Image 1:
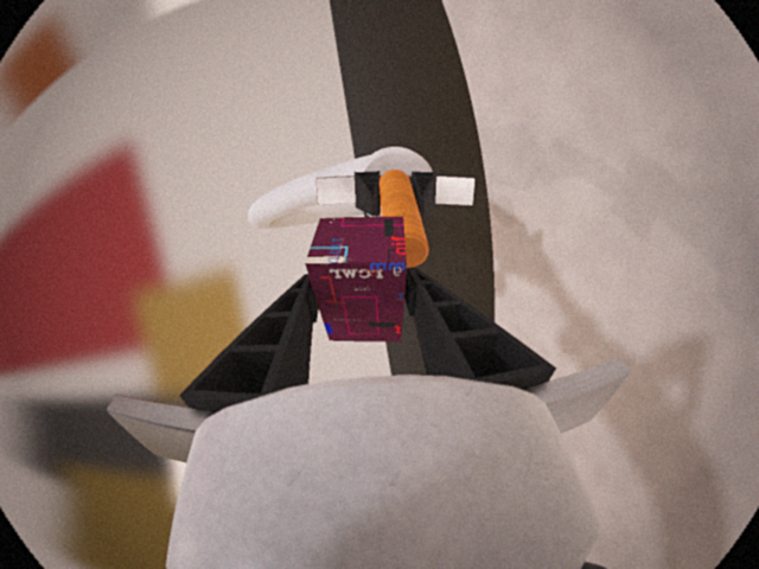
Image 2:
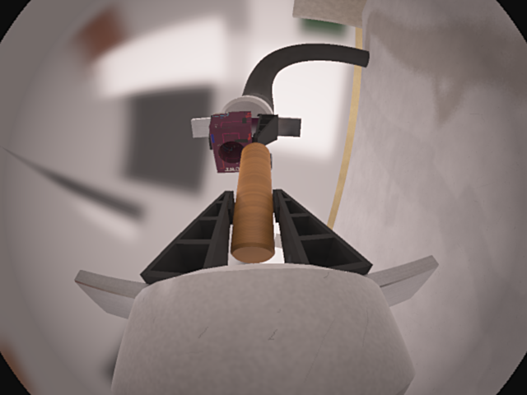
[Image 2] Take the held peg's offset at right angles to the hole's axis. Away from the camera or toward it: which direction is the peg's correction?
Away from the camera.
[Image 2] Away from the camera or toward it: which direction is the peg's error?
Toward the camera.
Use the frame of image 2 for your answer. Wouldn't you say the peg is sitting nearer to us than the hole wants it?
Yes
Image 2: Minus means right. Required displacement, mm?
18.4 mm
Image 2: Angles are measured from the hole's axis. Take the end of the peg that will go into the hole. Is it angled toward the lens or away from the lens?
Away from the lens
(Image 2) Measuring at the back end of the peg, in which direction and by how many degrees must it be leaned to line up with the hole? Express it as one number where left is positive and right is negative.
-3°
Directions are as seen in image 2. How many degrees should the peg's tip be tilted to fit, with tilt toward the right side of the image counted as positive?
-3°
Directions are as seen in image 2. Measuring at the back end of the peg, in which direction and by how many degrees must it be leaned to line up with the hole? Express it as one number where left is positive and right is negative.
-3°
